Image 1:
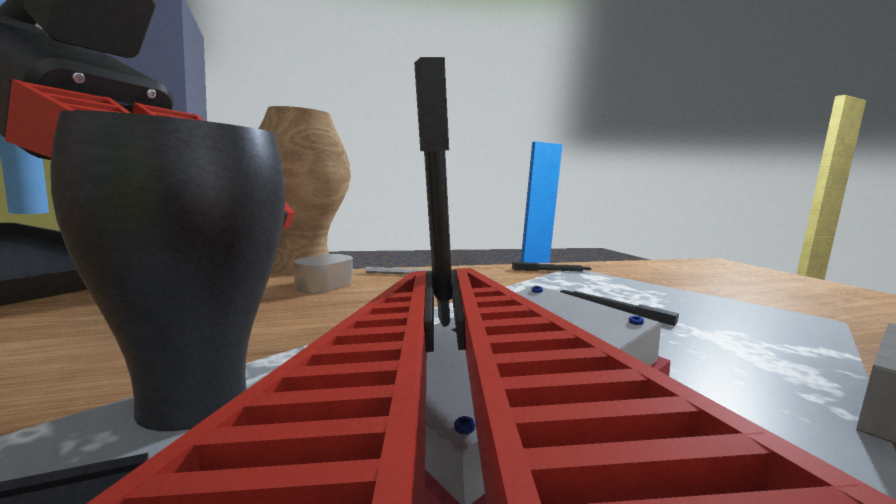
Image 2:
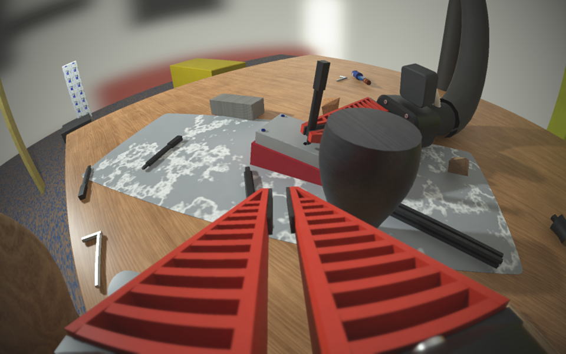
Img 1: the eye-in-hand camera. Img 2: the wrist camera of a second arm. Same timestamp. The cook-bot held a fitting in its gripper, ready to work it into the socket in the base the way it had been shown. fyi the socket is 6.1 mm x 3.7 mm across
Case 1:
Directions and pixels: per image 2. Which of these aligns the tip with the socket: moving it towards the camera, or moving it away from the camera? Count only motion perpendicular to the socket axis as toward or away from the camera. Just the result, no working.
away

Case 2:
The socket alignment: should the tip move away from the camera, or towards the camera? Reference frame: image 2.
away

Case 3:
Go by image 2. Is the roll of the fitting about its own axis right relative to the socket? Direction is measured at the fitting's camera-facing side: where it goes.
no

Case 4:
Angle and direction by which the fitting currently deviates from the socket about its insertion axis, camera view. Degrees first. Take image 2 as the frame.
23° clockwise

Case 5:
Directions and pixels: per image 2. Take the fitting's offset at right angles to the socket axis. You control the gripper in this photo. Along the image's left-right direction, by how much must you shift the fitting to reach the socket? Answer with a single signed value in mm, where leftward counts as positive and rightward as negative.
+2.9 mm

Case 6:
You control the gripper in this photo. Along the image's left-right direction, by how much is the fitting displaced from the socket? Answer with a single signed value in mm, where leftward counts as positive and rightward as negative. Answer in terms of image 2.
-2.9 mm
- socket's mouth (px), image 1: (460, 330)
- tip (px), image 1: (444, 324)
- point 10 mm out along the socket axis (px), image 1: (459, 302)
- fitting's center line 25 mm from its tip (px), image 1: (440, 250)
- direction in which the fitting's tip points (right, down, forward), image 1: [0.05, 0.96, 0.27]
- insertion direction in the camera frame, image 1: [0.05, 0.96, 0.27]
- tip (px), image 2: (308, 144)
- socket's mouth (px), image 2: (305, 143)
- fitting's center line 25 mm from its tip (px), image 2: (313, 120)
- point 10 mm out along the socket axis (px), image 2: (307, 134)
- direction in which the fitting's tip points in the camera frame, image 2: [-0.10, 0.75, 0.66]
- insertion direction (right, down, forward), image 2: [-0.10, 0.75, 0.66]
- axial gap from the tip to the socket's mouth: 2.6 mm
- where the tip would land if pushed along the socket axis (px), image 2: (308, 146)
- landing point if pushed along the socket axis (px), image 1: (445, 331)
